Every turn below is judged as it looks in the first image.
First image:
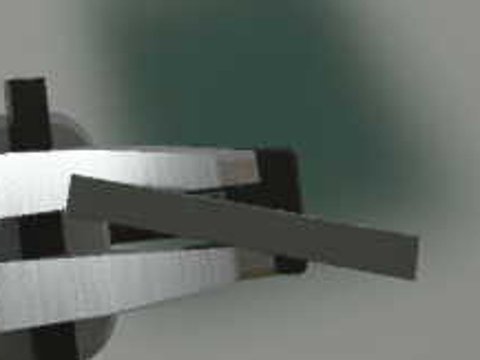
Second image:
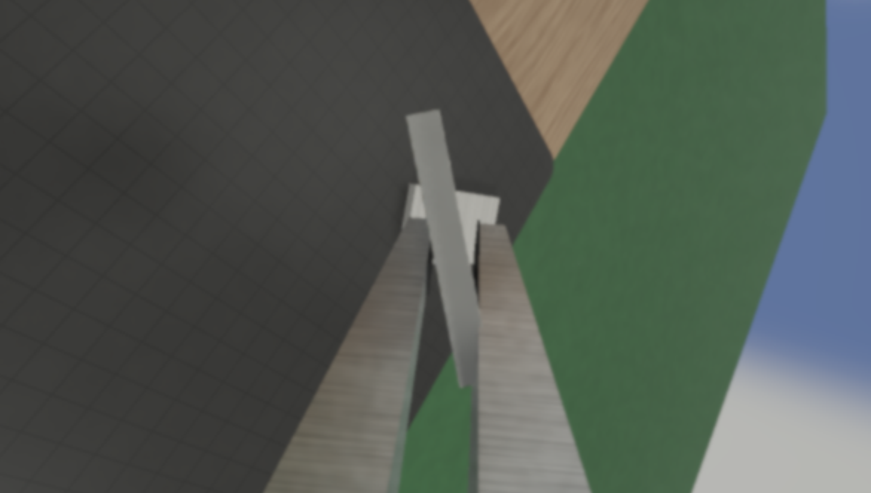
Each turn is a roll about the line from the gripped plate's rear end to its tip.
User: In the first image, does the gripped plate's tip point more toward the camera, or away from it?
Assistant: Toward
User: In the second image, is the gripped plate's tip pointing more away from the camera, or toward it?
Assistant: Away
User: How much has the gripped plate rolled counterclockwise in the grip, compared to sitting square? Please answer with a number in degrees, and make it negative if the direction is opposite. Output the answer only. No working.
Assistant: -16.3
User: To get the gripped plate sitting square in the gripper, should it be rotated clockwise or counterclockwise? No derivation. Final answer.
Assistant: Counterclockwise
